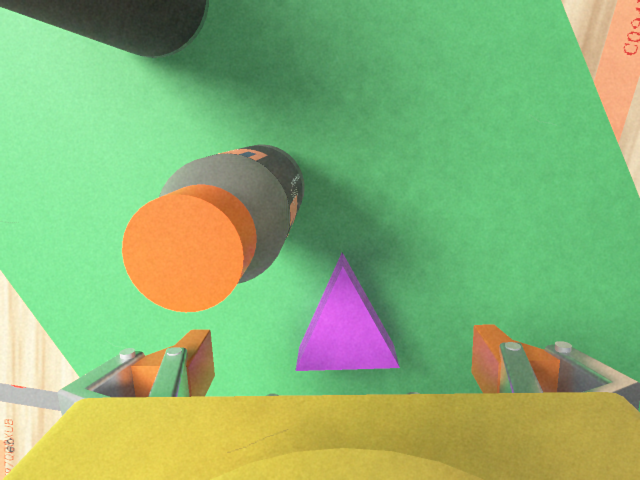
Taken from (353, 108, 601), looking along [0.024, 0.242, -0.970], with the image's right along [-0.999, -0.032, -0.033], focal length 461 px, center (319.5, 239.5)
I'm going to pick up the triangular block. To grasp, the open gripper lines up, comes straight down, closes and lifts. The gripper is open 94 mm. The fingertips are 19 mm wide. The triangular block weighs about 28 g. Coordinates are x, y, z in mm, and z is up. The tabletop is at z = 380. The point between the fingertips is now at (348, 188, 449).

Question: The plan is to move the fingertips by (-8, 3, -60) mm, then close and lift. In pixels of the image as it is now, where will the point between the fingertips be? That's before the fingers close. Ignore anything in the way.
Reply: (355, 300)

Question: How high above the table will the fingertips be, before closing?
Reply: 9 mm

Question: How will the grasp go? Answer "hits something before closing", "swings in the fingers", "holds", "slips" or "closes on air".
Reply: holds

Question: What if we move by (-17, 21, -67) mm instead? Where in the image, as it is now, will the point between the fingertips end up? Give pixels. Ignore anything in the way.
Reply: (371, 329)

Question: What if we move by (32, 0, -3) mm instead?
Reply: (255, 344)

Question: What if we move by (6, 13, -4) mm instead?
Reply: (324, 378)

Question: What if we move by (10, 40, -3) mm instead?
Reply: (310, 440)

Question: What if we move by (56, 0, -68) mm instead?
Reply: (228, 283)

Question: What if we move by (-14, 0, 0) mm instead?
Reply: (380, 353)

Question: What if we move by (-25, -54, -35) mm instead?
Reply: (408, 192)
